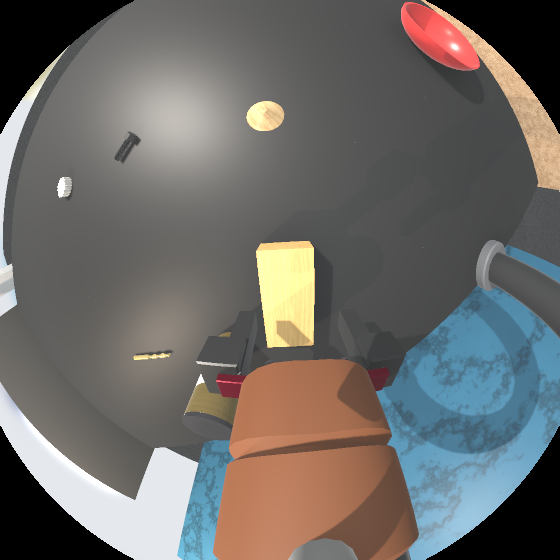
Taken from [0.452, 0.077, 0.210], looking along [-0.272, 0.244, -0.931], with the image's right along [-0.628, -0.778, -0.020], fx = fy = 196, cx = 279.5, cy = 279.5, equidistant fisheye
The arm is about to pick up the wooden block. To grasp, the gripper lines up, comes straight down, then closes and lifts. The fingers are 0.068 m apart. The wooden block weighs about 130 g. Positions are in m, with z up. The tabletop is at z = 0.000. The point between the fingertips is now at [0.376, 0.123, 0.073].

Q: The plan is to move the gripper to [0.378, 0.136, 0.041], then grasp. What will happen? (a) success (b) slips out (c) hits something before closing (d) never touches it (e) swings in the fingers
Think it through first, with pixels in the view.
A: Open fingertips: [250, 306] and [319, 306]
Their height above the table: 0.041 m
Way in: clear.
Between the pads: nothing. They close 0.005 m short of it.
Answer: d
